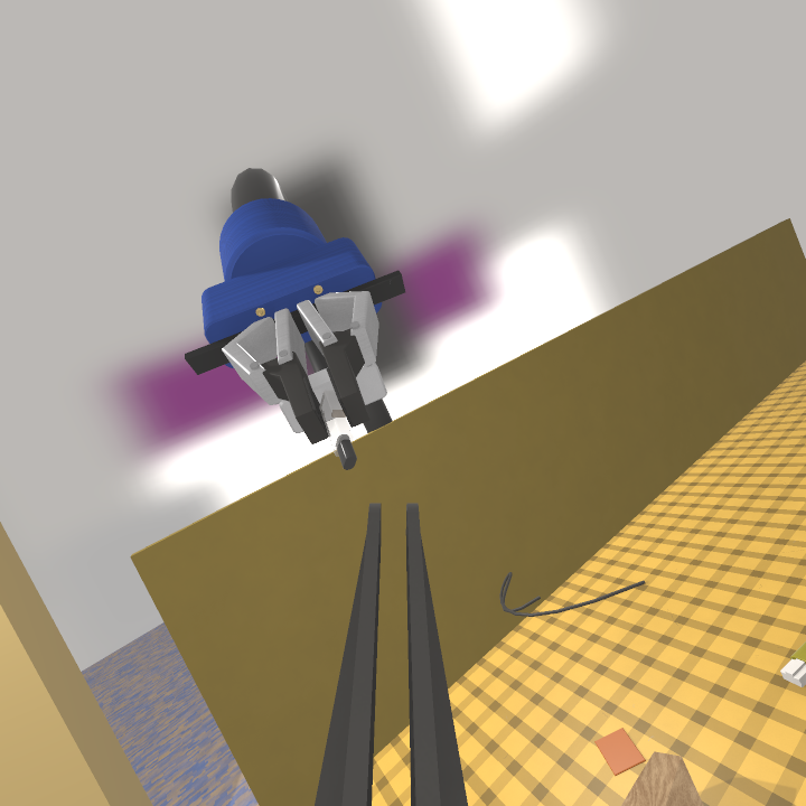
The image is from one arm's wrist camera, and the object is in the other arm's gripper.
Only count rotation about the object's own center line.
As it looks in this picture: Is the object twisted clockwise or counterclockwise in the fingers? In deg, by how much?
31° clockwise

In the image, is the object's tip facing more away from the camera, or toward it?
Toward
